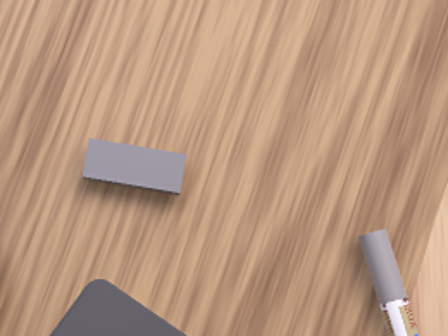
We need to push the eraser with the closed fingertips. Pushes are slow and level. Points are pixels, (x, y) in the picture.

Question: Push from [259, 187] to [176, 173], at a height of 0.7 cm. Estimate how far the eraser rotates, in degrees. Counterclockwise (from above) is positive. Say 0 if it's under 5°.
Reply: 0
